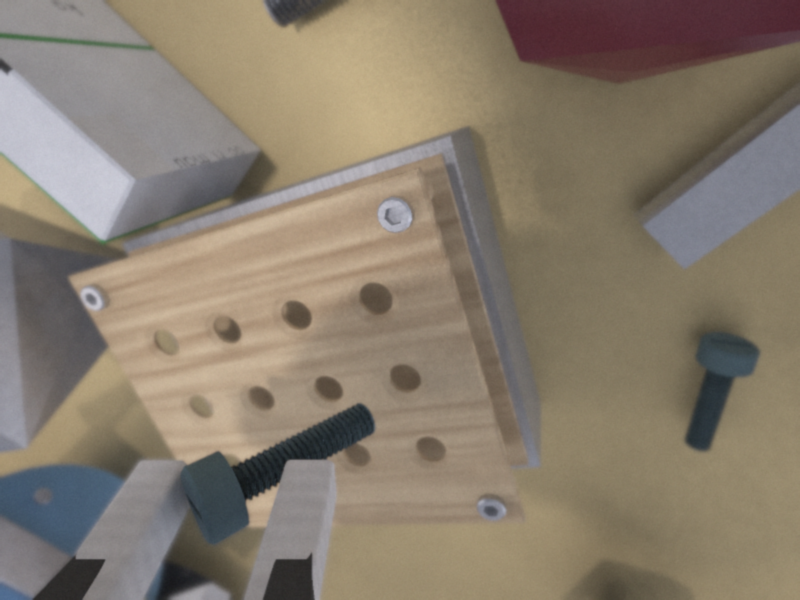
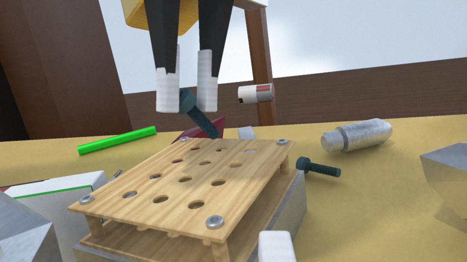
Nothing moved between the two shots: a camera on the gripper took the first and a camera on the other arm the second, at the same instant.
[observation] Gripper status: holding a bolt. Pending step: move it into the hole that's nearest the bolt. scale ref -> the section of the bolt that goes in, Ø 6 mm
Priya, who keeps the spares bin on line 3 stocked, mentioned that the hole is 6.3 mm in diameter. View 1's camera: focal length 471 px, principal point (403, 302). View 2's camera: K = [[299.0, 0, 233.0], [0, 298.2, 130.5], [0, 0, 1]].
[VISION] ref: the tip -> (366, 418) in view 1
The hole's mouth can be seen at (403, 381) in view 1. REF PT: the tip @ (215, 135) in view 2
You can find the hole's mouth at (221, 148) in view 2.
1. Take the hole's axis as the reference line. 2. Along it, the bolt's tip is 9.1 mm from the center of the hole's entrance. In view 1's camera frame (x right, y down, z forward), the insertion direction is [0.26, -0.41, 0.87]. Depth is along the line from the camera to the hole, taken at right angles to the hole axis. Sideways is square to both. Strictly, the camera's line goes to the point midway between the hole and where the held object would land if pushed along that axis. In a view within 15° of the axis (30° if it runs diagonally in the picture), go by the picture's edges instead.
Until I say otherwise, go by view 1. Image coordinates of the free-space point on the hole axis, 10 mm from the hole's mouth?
(387, 414)
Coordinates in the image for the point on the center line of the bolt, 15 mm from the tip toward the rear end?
(286, 459)
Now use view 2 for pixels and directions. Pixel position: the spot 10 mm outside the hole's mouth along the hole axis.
(218, 130)
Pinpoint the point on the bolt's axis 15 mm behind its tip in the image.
(197, 116)
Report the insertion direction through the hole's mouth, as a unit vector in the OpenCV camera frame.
[0.15, 0.94, 0.30]
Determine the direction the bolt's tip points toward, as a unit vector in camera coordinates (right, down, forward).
[0.51, 0.59, 0.62]
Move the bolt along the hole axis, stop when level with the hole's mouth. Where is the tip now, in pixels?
(218, 151)
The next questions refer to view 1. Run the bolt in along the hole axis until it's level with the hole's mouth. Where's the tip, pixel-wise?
(382, 388)
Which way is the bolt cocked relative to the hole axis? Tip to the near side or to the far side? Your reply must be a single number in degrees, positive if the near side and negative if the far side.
16
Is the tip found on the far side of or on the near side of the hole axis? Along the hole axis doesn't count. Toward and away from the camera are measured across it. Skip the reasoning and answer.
Far side
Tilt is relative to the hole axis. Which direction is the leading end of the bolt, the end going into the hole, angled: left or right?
right
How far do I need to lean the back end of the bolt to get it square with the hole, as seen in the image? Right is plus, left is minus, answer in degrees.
32°
